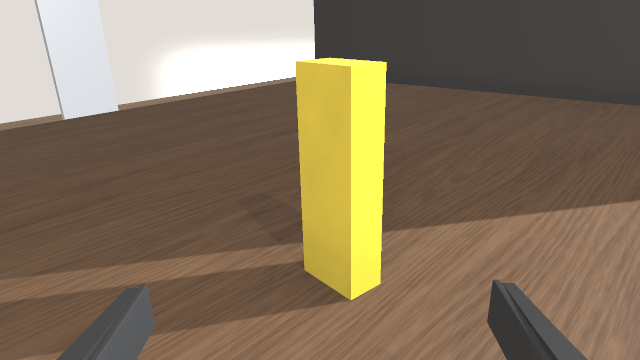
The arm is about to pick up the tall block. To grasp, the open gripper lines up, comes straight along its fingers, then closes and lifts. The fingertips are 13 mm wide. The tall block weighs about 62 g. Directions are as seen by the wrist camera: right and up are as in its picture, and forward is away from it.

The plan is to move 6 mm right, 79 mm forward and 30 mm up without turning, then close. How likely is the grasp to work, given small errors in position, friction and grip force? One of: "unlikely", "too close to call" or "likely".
too close to call

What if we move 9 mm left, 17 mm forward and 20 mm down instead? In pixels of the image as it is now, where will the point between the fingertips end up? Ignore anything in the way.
(289, 355)
